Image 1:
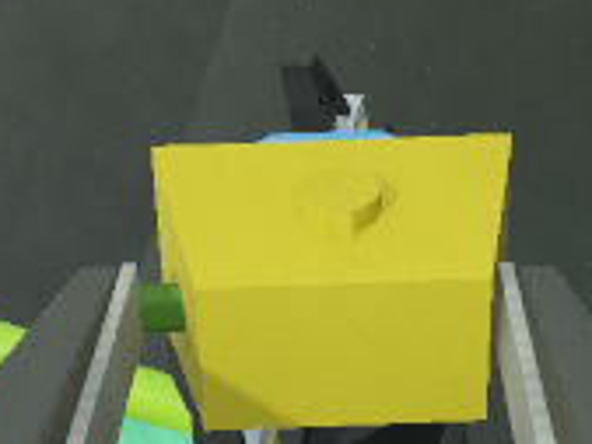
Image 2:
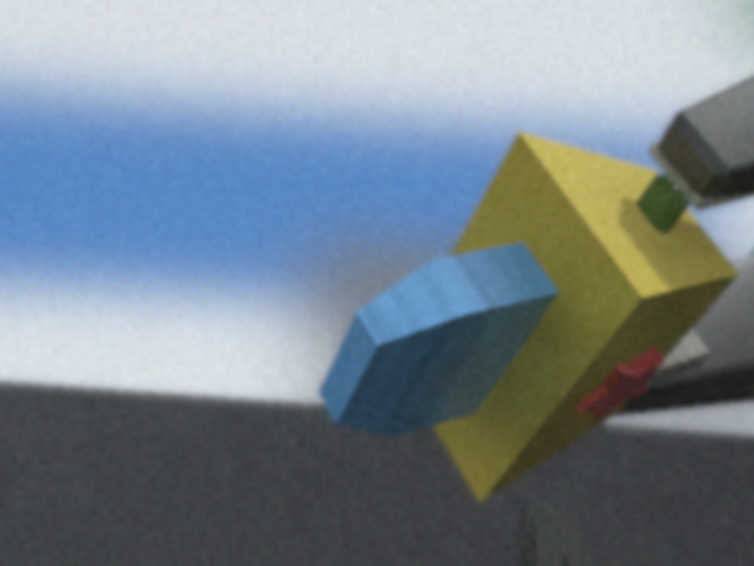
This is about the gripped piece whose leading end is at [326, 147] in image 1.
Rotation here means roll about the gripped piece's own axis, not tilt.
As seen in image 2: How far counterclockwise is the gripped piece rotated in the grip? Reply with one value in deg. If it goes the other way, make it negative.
0

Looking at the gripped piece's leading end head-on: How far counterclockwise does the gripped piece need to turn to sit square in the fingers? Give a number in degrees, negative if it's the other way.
0
